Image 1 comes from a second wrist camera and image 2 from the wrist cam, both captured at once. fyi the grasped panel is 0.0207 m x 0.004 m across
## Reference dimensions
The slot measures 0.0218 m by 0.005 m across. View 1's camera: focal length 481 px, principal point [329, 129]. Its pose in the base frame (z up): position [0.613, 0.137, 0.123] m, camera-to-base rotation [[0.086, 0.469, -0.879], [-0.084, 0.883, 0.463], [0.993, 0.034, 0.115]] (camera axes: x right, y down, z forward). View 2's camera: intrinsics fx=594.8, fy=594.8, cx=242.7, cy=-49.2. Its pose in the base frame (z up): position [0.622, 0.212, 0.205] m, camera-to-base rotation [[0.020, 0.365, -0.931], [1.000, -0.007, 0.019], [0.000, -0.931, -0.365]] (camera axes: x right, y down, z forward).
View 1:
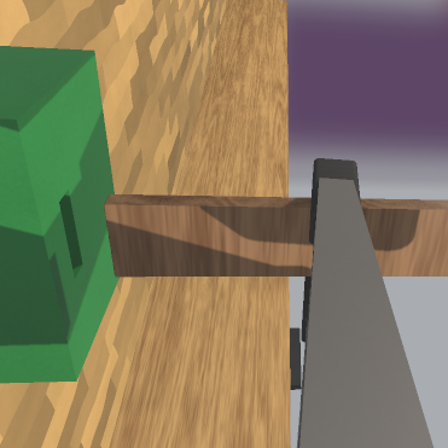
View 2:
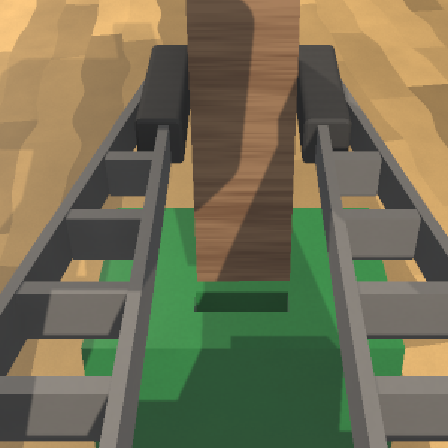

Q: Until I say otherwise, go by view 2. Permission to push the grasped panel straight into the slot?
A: Yes. It's lined up and straight, so push it straight in.
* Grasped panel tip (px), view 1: [111, 236]
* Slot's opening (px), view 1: [71, 235]
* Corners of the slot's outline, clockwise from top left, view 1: [68, 188], [82, 264], [74, 279], [59, 202]
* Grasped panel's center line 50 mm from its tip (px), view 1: [327, 238]
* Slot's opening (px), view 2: [241, 301]
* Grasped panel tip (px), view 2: [243, 273]
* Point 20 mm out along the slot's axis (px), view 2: [241, 236]
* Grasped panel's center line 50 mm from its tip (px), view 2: [243, 87]
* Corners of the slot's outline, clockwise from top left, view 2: [195, 292], [287, 292], [289, 311], [194, 311]
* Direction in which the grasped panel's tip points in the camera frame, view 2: [0.00, 0.93, 0.37]
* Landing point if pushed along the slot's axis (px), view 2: [243, 301]
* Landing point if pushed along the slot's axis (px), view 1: [72, 236]
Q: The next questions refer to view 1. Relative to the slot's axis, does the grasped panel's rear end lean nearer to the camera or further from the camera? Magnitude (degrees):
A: 0 deg
